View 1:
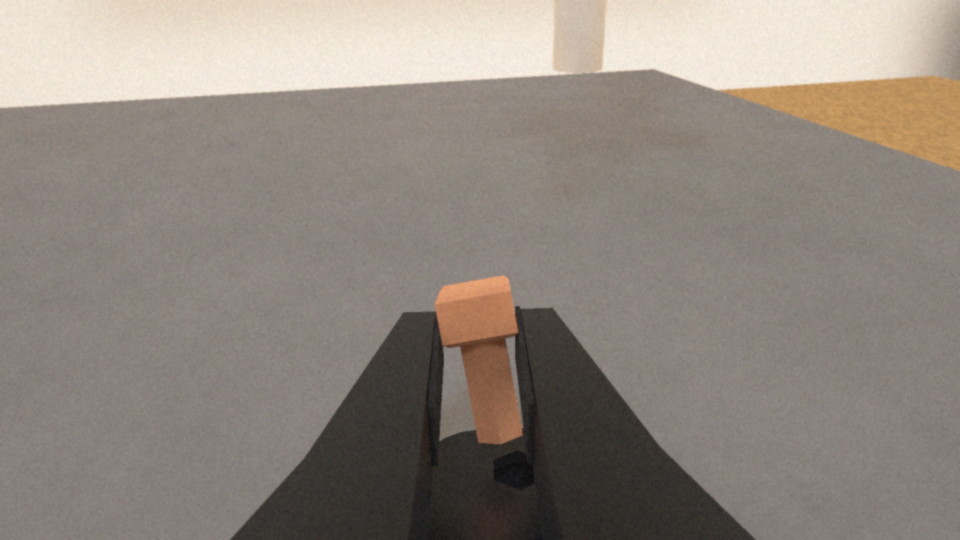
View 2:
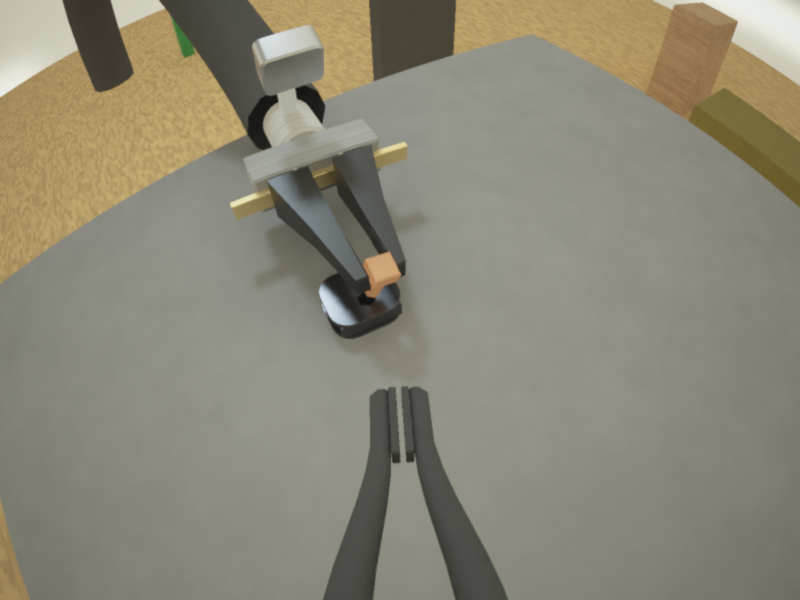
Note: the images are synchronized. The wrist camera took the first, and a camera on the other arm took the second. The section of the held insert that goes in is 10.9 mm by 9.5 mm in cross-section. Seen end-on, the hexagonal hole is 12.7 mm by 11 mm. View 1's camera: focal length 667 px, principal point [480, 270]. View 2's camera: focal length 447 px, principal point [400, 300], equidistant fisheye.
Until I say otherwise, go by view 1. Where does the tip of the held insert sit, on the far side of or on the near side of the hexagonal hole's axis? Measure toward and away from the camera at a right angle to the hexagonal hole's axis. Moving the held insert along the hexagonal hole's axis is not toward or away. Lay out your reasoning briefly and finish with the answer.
View 1: leading end at [500, 433], hexagonal hole at [518, 469]
View 2: leading end at [372, 289], hexagonal hole at [366, 298]
Let g be the gap along the axis, d the offset away from view 1's camera, and s the offset to the right in view 1
s ≈ -3.9 mm
In view 1 it looks 7.3 mm out along the axis: 0.75 g + 0.67 d + 0.01 s = 7.3
In view 2 it looks 4.6 mm out along the axis: 0.57 g - 0.8 d - 0.21 s = 4.6
Solving: g = 8.6 mm, d = 1.4 mm
So: far side
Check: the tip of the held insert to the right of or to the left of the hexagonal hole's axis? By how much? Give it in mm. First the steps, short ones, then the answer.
Leading end at [500, 433], hexagonal hole at [518, 469]
Gap along the axis ≈ 8.6 mm
Pushed straight in, it lands at [500, 465]
Its miss has a component of 17.7 px left
Scale that way ≈ 4.54 px/mm
Offset = 17.7 / 4.54 = 3.9 mm
So: left, 3.9 mm
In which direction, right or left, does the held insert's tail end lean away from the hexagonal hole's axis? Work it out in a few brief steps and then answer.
Leading end at [500, 433]
30 mm back along its center line: [475, 299]
If it were straight, that would be at [498, 311]
The difference has a component of 24.4 px left
At about 4.92 px/mm, that's 24.4 / 4.92 = 5.0 mm
Its tail end leans asin(5.0 / 30) = 10° that way, so its leading end points right
So: left
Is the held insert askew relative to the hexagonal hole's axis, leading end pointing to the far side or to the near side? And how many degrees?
near side, 16 degrees
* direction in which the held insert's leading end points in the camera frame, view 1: [0.18, 0.97, 0.14]
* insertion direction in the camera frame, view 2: [0.02, 0.56, 0.83]
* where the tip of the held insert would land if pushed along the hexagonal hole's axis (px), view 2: [373, 297]
